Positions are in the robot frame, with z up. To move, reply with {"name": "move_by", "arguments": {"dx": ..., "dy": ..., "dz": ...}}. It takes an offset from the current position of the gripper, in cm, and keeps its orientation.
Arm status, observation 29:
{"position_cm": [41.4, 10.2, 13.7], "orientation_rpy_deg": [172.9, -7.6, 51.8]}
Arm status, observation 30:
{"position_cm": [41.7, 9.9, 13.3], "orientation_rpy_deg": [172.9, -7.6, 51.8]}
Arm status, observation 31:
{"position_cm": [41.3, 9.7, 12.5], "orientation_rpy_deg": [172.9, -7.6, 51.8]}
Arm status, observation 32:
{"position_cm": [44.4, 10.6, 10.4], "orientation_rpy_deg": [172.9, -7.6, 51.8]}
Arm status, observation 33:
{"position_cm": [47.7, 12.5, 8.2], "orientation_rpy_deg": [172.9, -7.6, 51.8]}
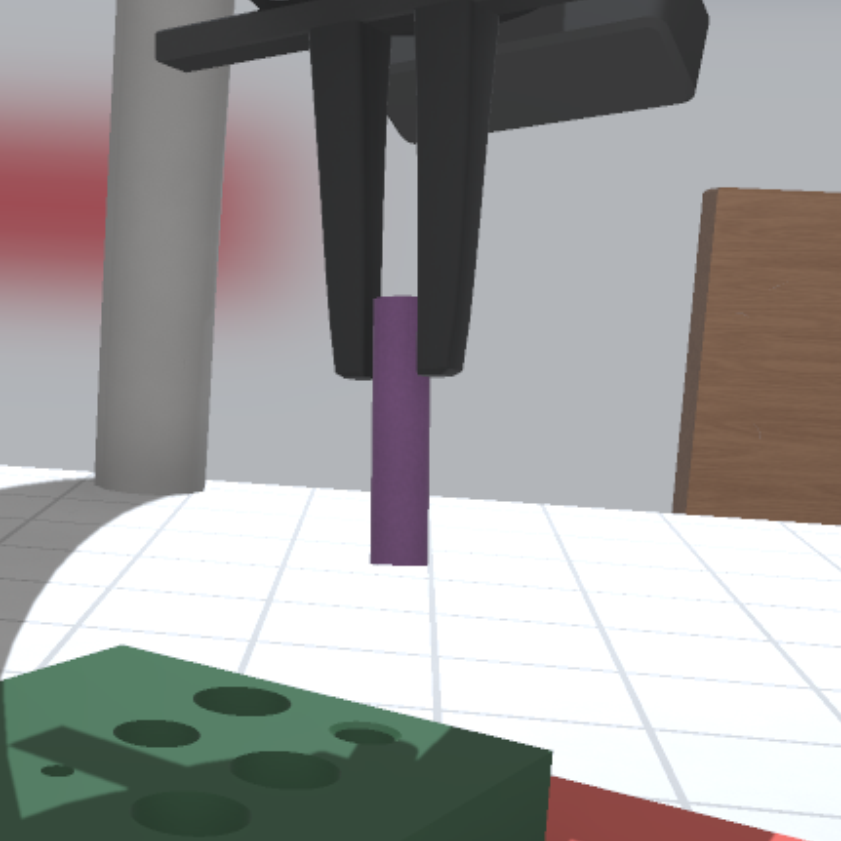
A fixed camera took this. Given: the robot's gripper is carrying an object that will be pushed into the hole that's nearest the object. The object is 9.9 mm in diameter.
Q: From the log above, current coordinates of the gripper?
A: [47.7, 12.5, 8.2]

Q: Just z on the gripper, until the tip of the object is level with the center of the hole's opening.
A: {"name": "move_by", "arguments": {"dx": 0.0, "dy": 0.0, "dz": -2.8}}
